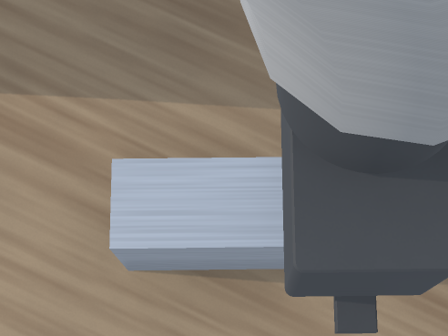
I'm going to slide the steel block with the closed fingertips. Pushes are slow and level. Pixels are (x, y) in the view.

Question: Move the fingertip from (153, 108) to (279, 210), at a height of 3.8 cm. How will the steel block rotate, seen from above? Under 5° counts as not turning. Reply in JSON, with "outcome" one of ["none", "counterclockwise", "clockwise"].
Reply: {"outcome": "clockwise"}
